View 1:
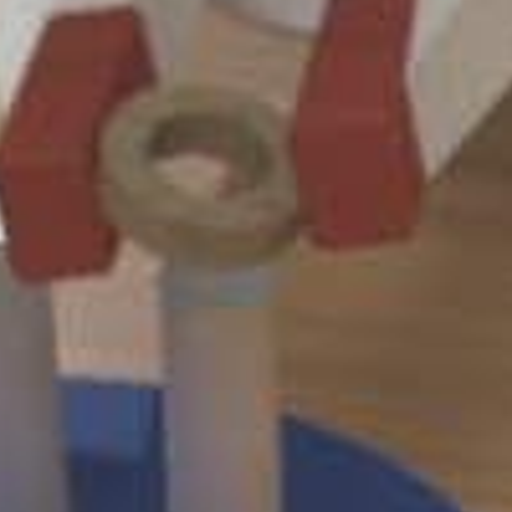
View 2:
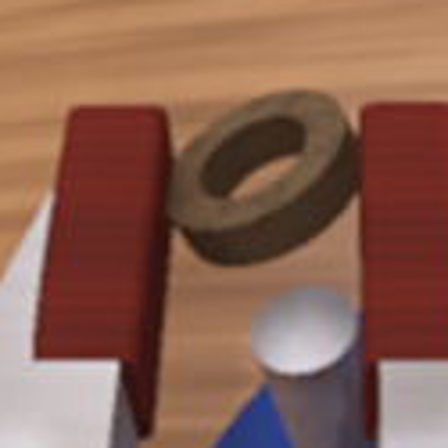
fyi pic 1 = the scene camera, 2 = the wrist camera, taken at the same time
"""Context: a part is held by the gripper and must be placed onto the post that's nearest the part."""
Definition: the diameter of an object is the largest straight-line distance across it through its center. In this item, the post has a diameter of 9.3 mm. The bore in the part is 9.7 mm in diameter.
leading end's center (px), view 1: x=200, y=199
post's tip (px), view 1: x=215, y=278
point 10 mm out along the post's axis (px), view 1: x=210, y=170
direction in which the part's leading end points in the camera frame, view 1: [-0.20, 0.60, 0.78]
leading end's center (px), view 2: x=276, y=196
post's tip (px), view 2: x=303, y=329
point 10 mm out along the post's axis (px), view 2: x=275, y=249
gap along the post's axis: 10.8 mm
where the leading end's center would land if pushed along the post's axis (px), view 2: x=305, y=283
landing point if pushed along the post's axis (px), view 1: x=205, y=316
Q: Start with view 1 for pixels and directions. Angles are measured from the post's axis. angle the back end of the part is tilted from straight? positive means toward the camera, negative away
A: +8°
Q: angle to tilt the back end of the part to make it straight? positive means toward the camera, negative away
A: -8°
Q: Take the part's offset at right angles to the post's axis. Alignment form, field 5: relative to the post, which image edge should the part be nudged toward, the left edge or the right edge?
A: Right edge
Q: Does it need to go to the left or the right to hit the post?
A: right
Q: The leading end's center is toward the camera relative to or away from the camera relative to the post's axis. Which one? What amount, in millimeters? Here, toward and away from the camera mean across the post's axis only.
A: 5.1 mm toward
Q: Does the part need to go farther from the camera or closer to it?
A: Farther from the camera, by 5.1 mm.
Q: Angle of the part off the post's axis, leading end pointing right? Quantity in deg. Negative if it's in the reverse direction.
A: -11
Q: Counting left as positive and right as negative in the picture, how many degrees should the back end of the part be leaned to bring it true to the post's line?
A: 11°
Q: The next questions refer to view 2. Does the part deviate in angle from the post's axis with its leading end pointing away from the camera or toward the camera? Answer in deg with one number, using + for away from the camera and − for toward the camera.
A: -9
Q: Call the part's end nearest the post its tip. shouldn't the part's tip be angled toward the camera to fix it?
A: no
